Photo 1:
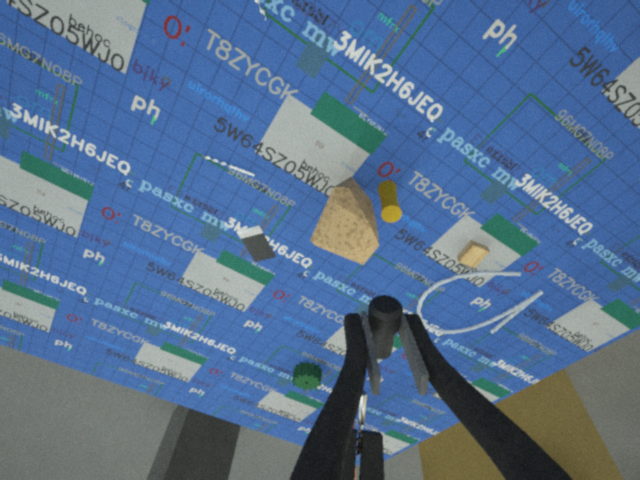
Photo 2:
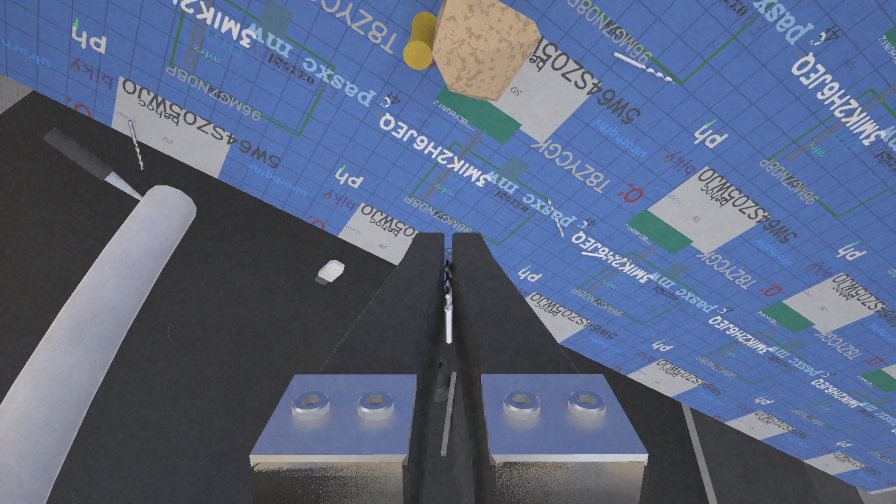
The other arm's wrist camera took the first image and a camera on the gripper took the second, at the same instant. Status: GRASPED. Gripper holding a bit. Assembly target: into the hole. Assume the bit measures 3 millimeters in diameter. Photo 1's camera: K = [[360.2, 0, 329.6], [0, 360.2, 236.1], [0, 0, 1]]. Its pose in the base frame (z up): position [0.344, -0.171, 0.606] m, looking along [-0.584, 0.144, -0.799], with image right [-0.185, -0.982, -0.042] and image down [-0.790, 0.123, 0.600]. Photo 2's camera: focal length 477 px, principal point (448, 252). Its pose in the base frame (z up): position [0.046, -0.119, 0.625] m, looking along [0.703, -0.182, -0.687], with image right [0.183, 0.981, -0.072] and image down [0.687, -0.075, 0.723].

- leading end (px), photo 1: (363, 392)
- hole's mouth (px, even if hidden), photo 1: (380, 349)
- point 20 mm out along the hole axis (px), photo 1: (376, 379)
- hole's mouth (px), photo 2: (436, 364)
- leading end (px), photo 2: (448, 340)
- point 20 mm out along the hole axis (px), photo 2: (435, 339)
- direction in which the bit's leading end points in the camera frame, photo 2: [0.00, 0.64, 0.77]
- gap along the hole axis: 25.1 mm
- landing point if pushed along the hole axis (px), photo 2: (448, 371)
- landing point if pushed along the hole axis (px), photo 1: (366, 356)
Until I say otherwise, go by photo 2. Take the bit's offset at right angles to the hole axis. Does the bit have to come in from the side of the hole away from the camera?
No
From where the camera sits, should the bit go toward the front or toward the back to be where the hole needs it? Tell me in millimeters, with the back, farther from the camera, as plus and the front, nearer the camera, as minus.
+3.8 mm
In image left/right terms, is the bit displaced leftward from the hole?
No
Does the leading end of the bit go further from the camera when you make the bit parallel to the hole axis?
no
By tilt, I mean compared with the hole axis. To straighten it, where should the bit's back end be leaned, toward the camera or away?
It should be leaned away from the camera.
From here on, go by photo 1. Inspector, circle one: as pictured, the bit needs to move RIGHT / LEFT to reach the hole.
Right
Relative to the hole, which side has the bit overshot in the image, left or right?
Left
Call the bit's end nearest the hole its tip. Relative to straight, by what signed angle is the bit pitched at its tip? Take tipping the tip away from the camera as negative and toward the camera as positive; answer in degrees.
-3°
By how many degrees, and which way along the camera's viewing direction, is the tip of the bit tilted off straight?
3° away from the camera
